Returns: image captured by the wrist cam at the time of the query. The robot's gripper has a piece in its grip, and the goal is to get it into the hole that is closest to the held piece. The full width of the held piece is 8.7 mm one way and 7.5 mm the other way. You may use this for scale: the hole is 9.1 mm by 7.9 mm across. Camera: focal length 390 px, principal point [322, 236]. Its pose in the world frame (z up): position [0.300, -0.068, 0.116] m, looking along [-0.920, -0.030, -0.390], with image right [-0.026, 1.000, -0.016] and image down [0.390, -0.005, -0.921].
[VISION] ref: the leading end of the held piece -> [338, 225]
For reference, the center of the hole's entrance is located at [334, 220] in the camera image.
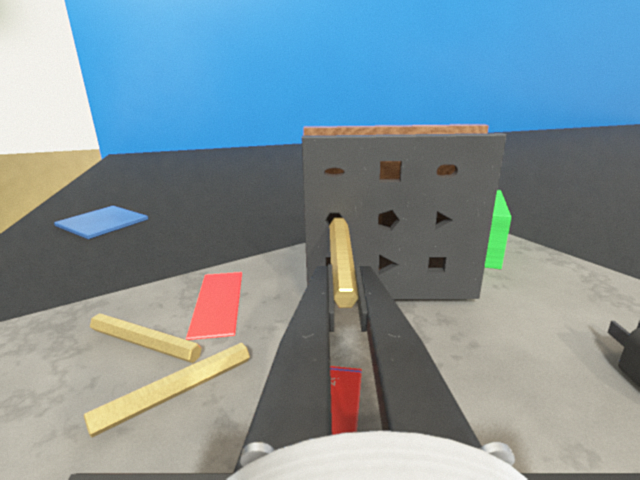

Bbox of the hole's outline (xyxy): [325, 213, 343, 228]
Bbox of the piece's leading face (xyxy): [331, 218, 346, 231]
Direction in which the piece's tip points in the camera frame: [0.00, -0.43, 0.90]
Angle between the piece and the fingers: 0 degrees
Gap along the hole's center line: 2.6 mm
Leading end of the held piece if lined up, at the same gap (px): [334, 222]
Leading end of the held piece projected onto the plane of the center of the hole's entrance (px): [338, 223]
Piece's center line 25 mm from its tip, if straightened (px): [339, 246]
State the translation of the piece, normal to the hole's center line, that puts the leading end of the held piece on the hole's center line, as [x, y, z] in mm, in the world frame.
[0.0, -2.0, 1.2]
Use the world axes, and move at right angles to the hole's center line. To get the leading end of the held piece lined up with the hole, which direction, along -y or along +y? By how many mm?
2.0 mm -y
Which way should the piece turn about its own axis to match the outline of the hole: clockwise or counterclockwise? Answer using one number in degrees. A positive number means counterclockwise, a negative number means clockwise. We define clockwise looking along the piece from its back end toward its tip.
1
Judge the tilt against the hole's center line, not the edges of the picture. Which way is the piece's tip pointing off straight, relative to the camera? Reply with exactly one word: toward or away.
toward
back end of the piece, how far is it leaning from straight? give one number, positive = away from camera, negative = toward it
+2°
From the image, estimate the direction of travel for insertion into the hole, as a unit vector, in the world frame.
[-1.00, 0.00, 0.00]
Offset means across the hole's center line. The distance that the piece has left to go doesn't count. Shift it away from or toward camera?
Toward
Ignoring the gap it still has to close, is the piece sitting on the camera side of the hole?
No
